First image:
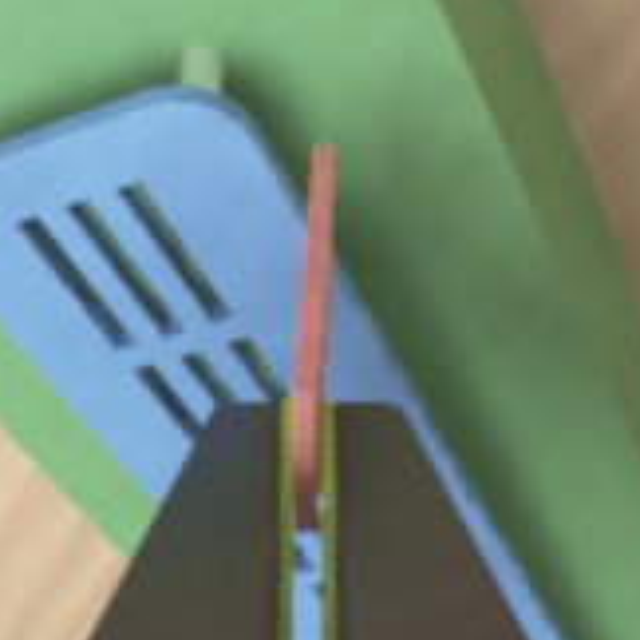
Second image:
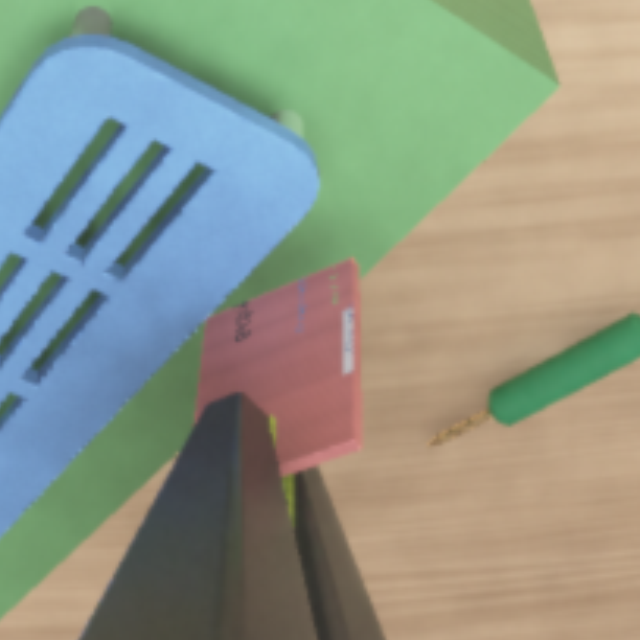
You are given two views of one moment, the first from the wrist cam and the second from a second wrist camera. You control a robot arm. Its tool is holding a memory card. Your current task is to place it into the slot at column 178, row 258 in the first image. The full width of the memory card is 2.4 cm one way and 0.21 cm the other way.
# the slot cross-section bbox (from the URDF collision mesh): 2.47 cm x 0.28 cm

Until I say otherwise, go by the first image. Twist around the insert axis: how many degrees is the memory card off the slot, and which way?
23°, clockwise
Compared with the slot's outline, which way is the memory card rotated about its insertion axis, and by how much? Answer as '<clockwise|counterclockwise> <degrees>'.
clockwise 23
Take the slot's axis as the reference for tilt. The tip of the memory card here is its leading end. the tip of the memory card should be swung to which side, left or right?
left
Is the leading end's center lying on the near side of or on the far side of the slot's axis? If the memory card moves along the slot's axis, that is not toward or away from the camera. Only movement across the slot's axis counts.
Near side
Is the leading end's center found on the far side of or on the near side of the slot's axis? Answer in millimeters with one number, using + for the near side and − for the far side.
10.4
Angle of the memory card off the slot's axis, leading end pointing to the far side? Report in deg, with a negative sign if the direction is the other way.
-2
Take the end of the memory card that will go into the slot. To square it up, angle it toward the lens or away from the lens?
Away from the lens
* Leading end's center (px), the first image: (322, 225)
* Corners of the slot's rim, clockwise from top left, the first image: (116, 190), (139, 183), (234, 319), (213, 325)
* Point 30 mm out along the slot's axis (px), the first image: (159, 468)
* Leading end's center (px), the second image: (280, 292)
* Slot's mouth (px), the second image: (157, 225)
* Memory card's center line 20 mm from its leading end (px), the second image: (275, 400)
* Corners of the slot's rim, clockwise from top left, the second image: (197, 162), (215, 172), (122, 282), (105, 274)
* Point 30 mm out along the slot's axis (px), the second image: (144, 395)
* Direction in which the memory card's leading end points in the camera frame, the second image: [0.05, -0.70, 0.71]
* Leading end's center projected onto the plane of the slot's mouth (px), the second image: (280, 272)
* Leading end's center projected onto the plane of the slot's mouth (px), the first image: (322, 200)
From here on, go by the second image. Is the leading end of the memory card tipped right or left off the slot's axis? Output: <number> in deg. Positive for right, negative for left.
3
